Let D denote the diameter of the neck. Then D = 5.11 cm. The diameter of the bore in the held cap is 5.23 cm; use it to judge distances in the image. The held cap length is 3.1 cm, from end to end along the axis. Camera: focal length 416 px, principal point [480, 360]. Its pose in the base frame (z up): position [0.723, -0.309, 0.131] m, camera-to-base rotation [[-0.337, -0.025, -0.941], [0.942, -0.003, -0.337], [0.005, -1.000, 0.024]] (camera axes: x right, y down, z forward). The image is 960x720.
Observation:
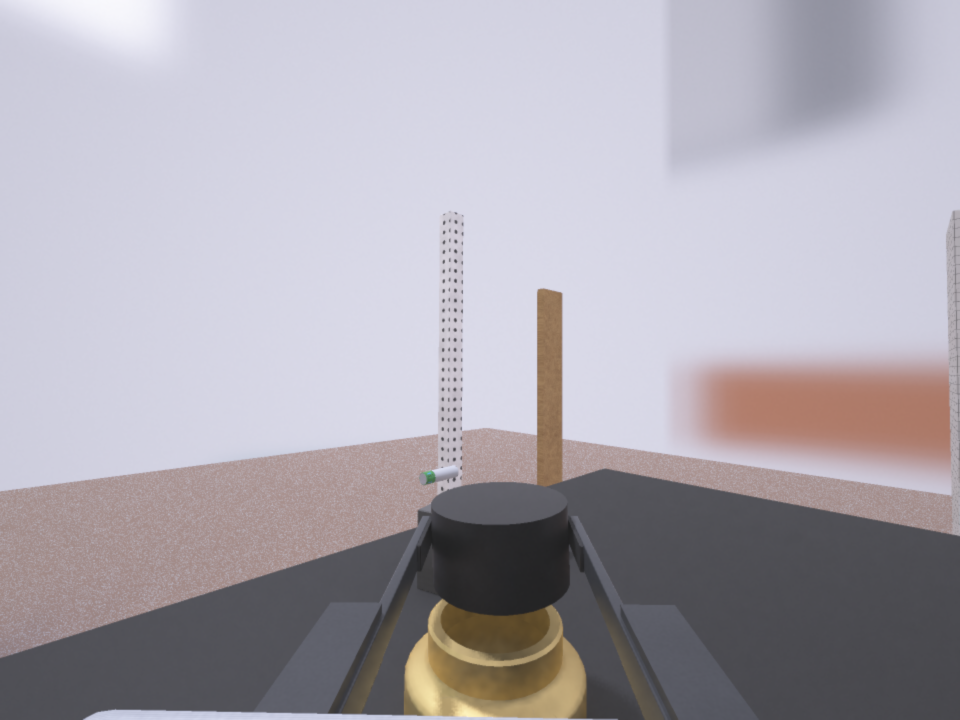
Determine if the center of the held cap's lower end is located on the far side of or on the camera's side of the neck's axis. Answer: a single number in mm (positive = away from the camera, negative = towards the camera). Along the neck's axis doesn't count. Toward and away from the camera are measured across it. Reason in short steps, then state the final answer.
Lower end at [501, 576], neck at [495, 616]
Gap along the axis ≈ 10.7 mm
Pushed straight on, it lands at [501, 603]
Its miss has a component of 13.4 px away from the camera
Scale that way ≈ 1.45 px/mm
Offset = 13.4 / 1.45 = 9.2 mm
Answer: 9.2

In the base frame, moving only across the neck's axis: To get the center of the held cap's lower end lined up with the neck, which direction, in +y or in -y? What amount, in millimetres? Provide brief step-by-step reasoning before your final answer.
Move right ≈ -2.3 mm, along [-0.29, 0.96, 0.00]
Move away from the camera ≈ -9.2 mm, along [-0.96, -0.29, 0.00]
y: -2.3 × 0.96 + -9.2 × -0.29 = 0.5 mm
Answer: 0.5 mm +y

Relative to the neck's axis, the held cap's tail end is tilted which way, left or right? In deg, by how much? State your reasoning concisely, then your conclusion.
Lower end at [501, 576]
30 mm back along its center line: [498, 502]
If it were straight, that would be at [501, 502]
The difference has a component of 2.6 px left
At about 2.45 px/mm, that's 2.6 / 2.45 = 1.1 mm
Its tail end leans asin(1.1 / 30) = 2° that way, so its lower end points right
Answer: 2° left

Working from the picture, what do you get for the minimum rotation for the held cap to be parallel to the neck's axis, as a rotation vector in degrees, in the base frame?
[-2, -1, 0]

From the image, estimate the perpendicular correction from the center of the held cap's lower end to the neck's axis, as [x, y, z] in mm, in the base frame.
[9.5, 0.5, 0.0]

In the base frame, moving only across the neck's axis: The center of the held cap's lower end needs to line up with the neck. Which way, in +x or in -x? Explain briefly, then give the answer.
Move right ≈ -2.3 mm, along [-0.29, 0.96, 0.00]
Move away from the camera ≈ -9.2 mm, along [-0.96, -0.29, 0.00]
x: -2.3 × -0.29 + -9.2 × -0.96 = 9.5 mm
Answer: +x

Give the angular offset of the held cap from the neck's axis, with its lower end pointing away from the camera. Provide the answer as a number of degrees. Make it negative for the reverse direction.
0

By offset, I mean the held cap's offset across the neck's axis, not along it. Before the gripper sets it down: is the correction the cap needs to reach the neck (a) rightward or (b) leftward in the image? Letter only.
b

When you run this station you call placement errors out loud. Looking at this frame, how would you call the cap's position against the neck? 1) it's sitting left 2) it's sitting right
2
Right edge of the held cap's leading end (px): [569, 575]
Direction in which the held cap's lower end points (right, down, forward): [0.03, 1.00, -0.03]
